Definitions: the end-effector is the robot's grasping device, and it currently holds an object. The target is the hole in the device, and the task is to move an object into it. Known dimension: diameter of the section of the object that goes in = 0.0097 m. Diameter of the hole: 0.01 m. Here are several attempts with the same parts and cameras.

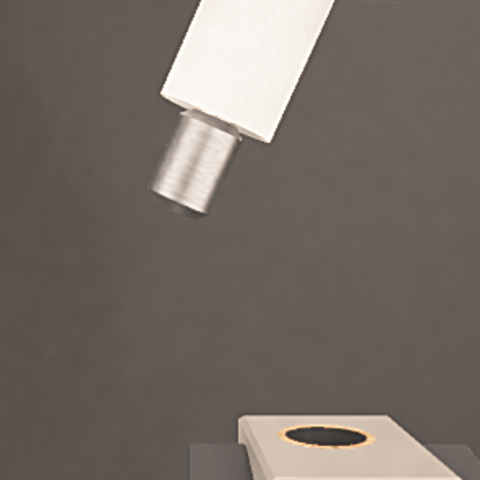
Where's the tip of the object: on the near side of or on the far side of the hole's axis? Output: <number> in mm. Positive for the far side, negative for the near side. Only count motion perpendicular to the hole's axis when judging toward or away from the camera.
18.0
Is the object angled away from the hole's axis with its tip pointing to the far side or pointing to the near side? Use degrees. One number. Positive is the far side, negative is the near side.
0.3
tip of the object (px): (174, 210)
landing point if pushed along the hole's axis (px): (172, 401)
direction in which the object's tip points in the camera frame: [-0.40, 0.90, 0.14]

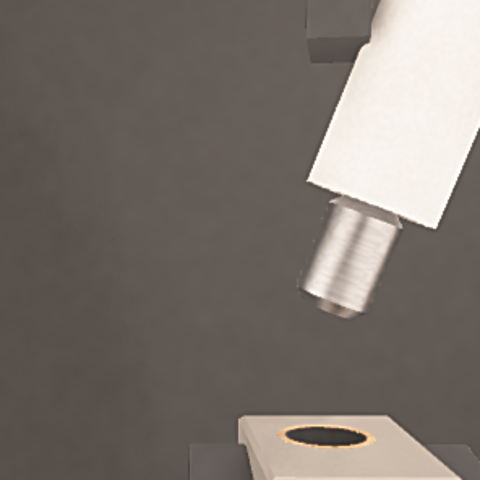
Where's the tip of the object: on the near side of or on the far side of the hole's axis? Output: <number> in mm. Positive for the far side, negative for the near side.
4.0
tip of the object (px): (327, 308)
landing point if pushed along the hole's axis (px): (324, 428)
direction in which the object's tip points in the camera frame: [-0.35, 0.92, 0.15]

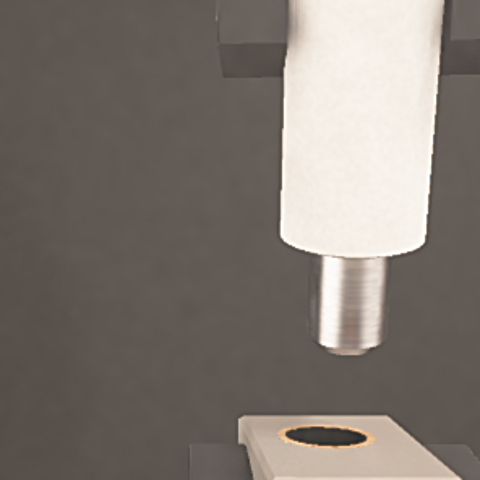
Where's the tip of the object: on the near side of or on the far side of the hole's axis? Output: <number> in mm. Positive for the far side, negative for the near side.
1.4
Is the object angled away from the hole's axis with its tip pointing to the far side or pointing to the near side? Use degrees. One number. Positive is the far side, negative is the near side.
14.9
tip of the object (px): (345, 344)
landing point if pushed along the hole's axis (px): (343, 434)
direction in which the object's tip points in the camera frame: [0.03, 0.94, 0.35]

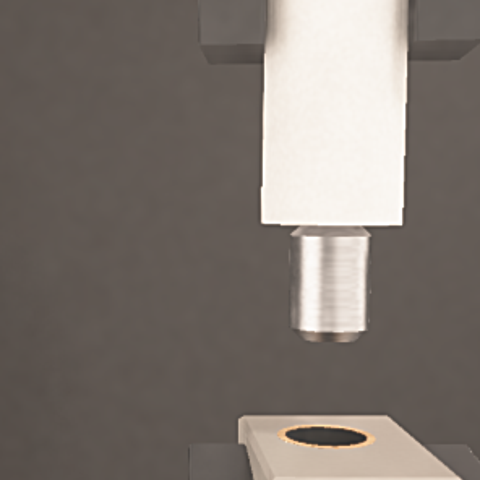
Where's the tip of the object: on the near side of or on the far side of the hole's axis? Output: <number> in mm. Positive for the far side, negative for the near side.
0.0
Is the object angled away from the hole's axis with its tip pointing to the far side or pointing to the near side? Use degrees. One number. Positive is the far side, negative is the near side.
0.0
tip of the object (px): (328, 338)
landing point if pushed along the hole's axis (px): (325, 436)
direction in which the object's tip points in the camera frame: [0.00, 1.00, 0.10]

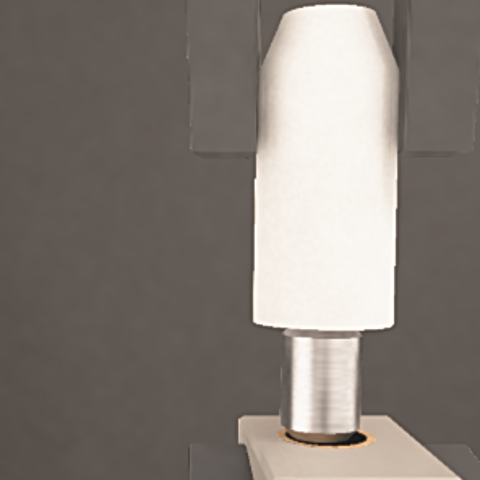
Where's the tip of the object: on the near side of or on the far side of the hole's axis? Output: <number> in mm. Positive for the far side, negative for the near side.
-1.3
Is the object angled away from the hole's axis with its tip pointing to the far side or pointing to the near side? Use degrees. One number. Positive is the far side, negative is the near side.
-1.5
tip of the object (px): (319, 436)
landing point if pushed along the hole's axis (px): (319, 438)
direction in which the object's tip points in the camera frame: [-0.01, 1.00, 0.07]

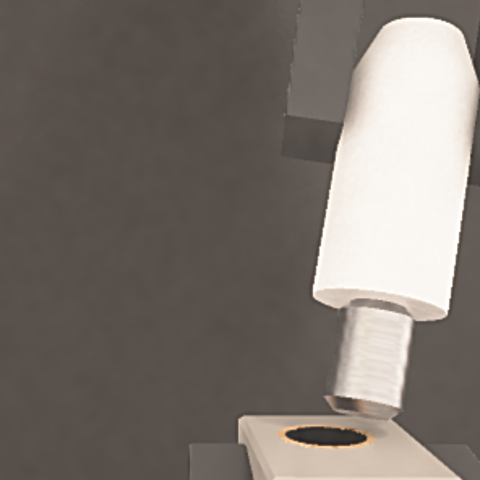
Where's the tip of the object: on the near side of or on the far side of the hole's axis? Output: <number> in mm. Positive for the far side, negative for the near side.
1.4
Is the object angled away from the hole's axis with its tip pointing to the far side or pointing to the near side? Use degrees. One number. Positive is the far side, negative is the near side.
-17.2
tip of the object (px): (361, 414)
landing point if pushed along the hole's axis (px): (360, 435)
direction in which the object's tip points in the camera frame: [-0.20, 0.97, -0.16]

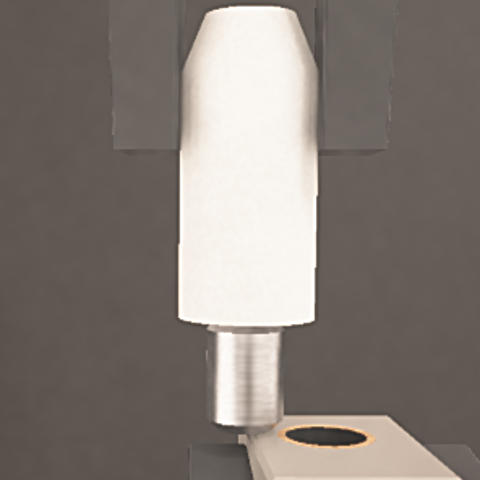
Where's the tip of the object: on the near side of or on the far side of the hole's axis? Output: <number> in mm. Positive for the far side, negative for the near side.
0.3
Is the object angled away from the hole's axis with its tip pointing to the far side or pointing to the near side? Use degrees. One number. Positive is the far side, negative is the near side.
0.0
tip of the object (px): (244, 428)
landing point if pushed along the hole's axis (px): (244, 432)
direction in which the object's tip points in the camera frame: [0.00, 1.00, 0.10]

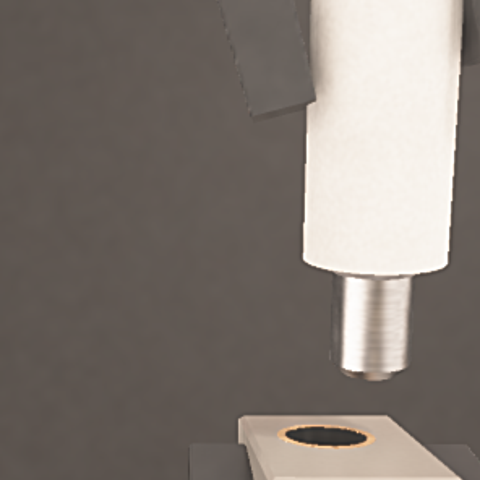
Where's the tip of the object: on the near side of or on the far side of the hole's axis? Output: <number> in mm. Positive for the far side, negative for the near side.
1.3
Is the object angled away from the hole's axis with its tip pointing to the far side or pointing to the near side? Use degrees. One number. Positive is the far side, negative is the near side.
8.3
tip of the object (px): (369, 371)
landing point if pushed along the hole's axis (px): (367, 436)
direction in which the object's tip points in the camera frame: [0.02, 0.97, 0.24]
